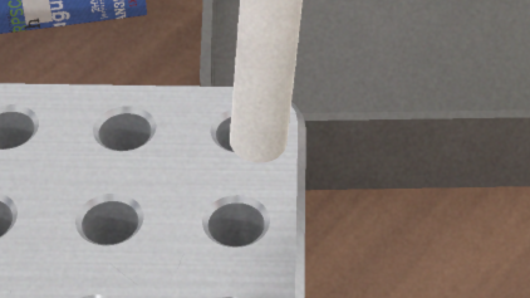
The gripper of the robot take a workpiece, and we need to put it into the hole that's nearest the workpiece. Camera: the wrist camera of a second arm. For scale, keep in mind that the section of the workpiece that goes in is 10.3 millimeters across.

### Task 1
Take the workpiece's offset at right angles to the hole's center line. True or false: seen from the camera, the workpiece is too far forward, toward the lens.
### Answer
True
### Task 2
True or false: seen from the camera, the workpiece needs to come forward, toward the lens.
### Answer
False
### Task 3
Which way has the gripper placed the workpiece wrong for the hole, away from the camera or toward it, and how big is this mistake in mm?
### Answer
Toward the camera, 4.5 mm.
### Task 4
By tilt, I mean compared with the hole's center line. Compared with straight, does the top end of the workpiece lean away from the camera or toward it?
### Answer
away
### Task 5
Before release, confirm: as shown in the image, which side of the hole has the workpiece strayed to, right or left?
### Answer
Right
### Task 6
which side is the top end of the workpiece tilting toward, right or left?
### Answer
right
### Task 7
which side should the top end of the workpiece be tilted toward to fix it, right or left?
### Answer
left
